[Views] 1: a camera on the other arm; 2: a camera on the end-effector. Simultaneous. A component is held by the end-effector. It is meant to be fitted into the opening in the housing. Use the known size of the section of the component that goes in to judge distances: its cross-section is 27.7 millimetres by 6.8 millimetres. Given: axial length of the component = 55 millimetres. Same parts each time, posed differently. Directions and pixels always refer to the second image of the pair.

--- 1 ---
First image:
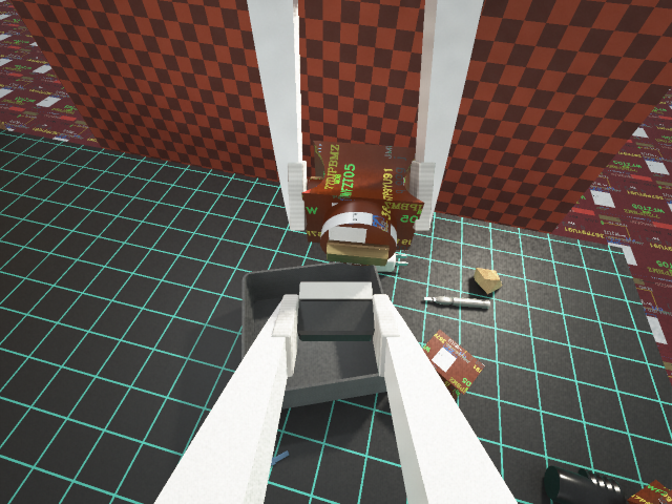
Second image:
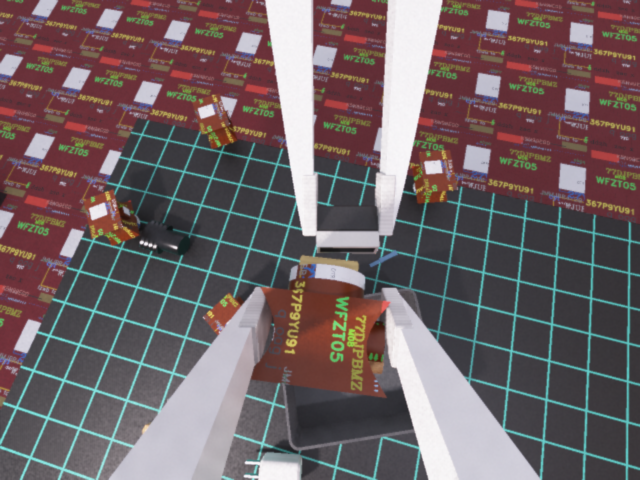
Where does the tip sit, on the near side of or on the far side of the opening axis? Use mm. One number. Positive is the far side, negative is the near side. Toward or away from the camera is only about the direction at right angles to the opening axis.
-10.2
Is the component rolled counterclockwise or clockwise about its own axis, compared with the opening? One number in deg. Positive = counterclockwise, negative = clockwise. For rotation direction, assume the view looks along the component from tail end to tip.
0
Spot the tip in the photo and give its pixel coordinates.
(329, 260)
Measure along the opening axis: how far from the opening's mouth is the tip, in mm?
8.6 mm

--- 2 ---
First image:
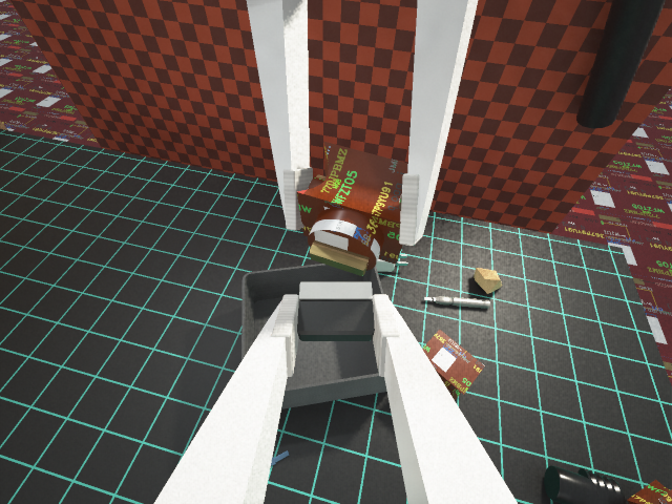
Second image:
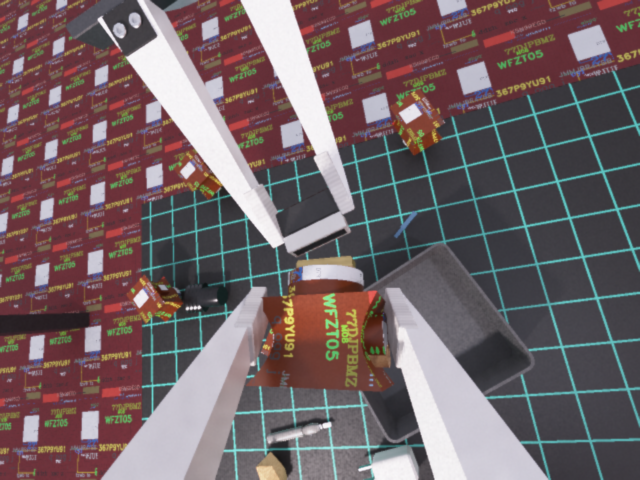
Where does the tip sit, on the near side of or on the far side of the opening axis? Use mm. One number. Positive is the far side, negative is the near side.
-2.3
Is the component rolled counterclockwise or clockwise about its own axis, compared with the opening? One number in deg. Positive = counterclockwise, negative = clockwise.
1
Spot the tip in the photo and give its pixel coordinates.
(325, 260)
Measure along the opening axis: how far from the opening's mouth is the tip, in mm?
10.5 mm

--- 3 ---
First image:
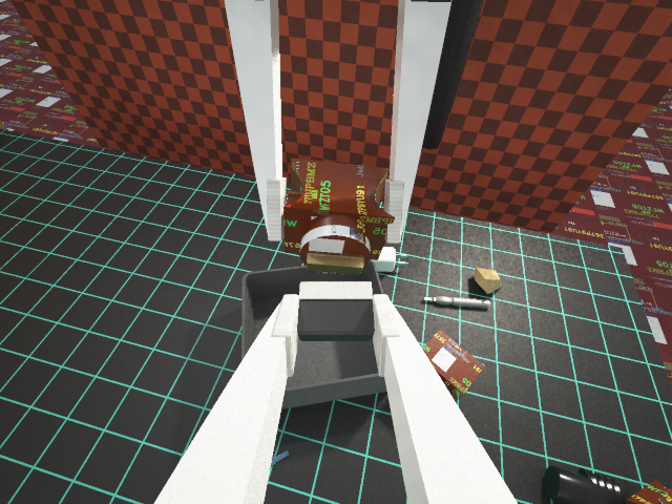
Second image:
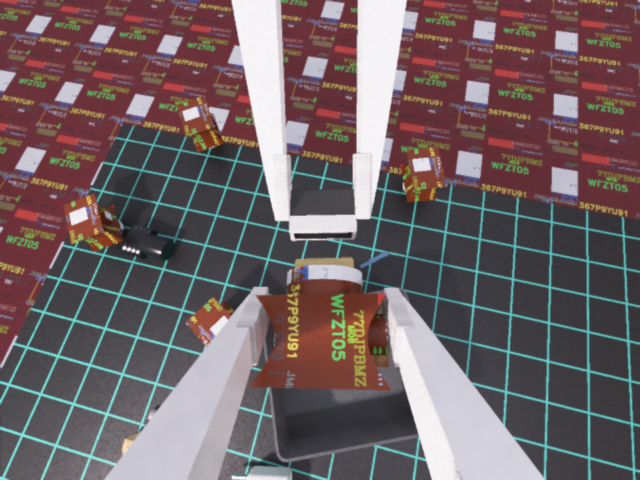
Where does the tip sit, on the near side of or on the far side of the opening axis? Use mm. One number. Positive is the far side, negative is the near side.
3.4
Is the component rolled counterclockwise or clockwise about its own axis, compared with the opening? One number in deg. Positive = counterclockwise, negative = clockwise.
7
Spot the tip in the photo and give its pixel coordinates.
(324, 260)
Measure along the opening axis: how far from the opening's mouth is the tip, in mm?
11.4 mm

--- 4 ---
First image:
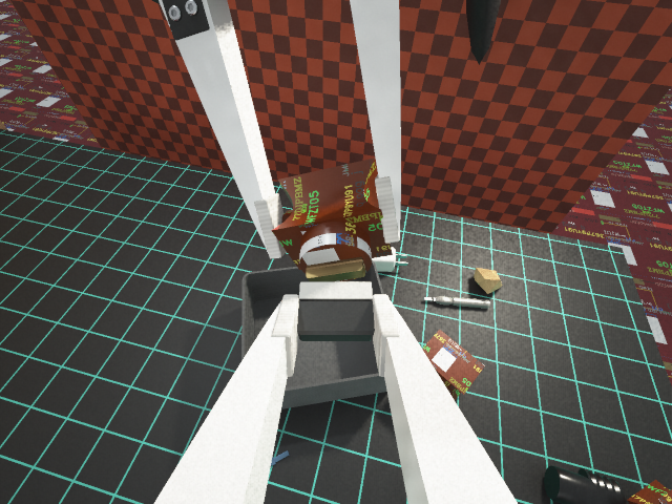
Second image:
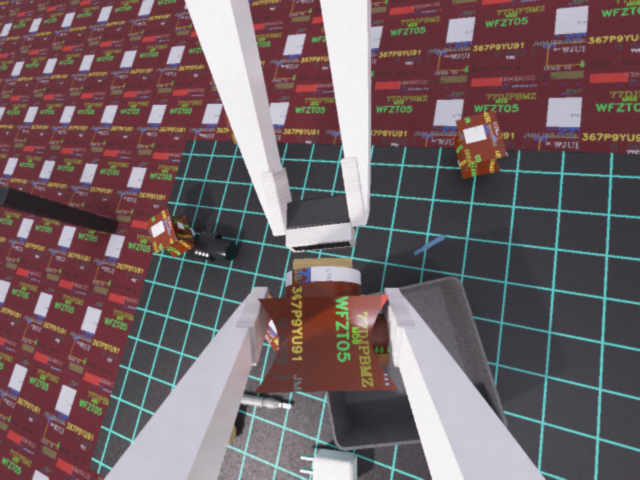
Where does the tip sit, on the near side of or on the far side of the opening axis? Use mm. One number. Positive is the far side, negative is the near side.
2.2
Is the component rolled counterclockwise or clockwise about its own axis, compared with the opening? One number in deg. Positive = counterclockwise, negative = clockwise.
-16
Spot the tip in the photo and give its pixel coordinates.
(322, 259)
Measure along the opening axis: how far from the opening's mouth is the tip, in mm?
6.1 mm
